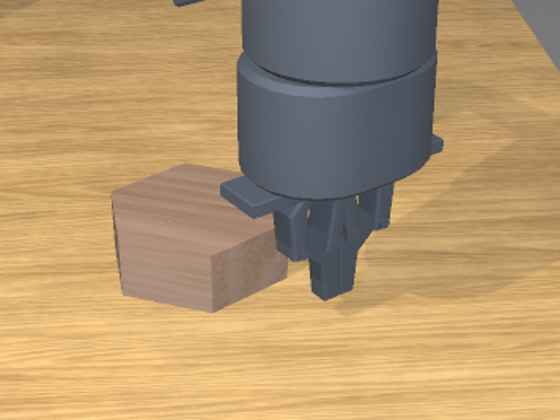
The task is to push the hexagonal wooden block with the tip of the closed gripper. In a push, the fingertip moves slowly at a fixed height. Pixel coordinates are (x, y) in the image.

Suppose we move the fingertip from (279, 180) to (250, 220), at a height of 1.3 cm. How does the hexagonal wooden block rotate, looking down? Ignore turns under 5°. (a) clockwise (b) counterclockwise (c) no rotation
a
